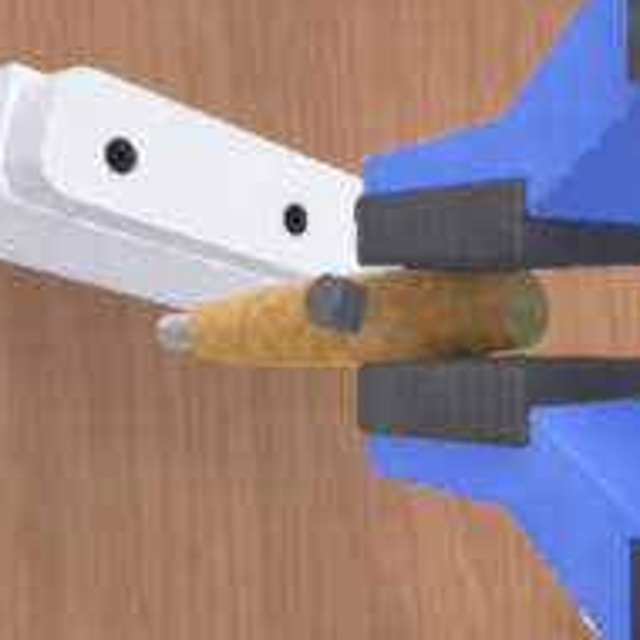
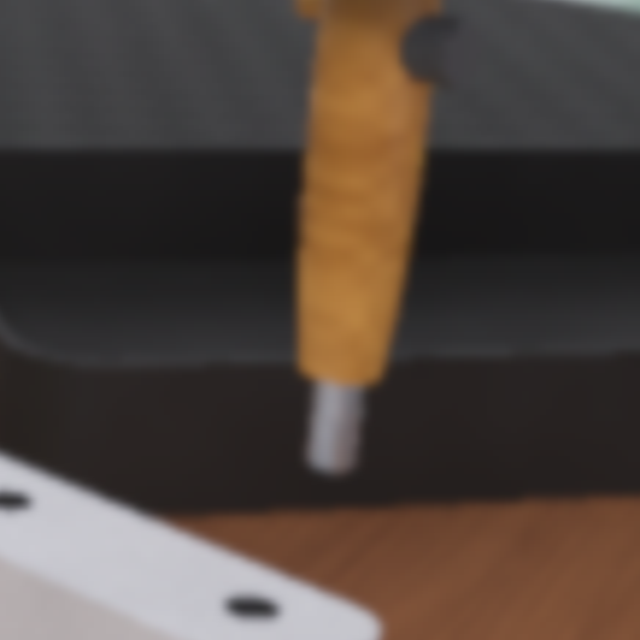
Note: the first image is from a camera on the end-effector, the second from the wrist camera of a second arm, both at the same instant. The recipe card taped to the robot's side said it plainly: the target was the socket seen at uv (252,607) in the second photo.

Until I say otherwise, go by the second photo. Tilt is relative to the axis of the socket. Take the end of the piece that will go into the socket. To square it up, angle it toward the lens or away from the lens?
Toward the lens
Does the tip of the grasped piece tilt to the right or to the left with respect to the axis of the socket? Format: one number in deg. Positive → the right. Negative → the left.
1
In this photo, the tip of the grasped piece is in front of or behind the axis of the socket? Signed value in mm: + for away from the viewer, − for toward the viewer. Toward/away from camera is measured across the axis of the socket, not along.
24
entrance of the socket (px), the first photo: (121, 156)
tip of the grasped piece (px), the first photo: (170, 332)
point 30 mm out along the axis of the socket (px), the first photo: (254, 133)
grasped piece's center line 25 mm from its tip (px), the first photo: (284, 324)
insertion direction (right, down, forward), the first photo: [-0.74, -0.02, 0.68]
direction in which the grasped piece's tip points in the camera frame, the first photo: [-0.73, 0.02, 0.68]
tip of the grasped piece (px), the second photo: (331, 461)
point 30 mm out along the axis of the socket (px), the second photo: (286, 297)
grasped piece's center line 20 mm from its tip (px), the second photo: (351, 272)
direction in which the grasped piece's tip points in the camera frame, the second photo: [-0.04, 0.90, 0.42]
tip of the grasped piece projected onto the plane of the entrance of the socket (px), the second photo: (324, 515)
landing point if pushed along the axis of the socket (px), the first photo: (146, 332)
